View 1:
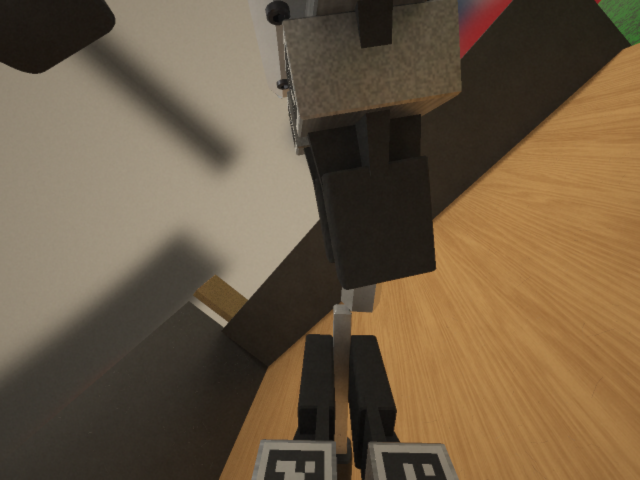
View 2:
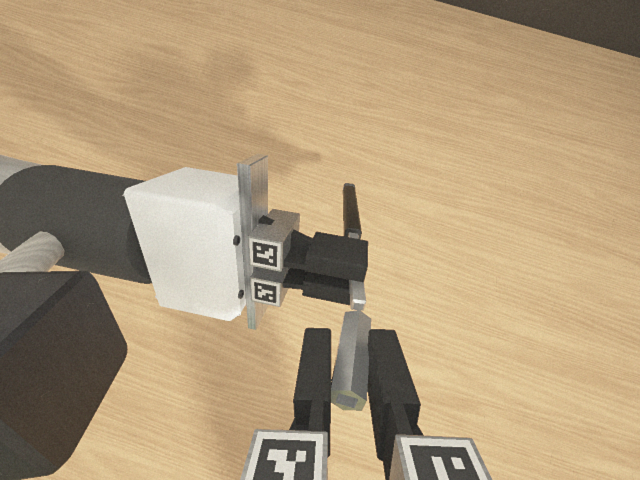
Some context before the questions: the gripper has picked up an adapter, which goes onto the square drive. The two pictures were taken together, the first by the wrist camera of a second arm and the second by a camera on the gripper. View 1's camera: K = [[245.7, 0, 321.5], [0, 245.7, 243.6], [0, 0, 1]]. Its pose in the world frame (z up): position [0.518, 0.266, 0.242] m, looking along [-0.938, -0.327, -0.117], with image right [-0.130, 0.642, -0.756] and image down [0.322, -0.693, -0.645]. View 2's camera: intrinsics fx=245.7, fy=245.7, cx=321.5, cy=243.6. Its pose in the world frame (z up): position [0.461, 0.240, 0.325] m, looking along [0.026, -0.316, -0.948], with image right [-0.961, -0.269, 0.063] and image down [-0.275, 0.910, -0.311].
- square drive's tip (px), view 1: (342, 307)
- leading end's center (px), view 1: (360, 302)
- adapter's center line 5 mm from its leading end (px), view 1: (361, 290)
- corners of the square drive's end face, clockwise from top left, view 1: (335, 303), (349, 304), (350, 310), (335, 310)
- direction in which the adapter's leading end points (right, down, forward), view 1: [-0.04, 0.93, 0.37]
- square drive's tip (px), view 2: (358, 306)
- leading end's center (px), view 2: (356, 319)
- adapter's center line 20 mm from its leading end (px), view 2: (351, 359)
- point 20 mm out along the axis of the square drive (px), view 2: (361, 344)
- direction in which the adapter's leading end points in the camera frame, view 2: [0.21, -0.52, 0.83]
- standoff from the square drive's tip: 2 mm
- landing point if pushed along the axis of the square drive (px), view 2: (356, 316)
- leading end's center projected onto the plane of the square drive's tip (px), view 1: (359, 307)

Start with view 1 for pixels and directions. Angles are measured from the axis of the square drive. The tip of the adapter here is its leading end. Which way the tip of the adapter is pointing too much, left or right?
It points too much to the left.

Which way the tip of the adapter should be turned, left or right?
It should be turned to the right.

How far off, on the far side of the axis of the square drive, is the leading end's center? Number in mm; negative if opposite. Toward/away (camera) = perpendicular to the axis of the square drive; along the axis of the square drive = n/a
1

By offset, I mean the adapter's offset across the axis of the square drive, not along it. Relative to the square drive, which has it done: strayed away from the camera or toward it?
away

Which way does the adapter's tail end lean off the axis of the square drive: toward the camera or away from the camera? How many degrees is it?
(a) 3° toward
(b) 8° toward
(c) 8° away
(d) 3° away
b

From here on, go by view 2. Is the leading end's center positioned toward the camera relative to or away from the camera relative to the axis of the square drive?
away

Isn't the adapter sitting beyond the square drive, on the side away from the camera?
Yes
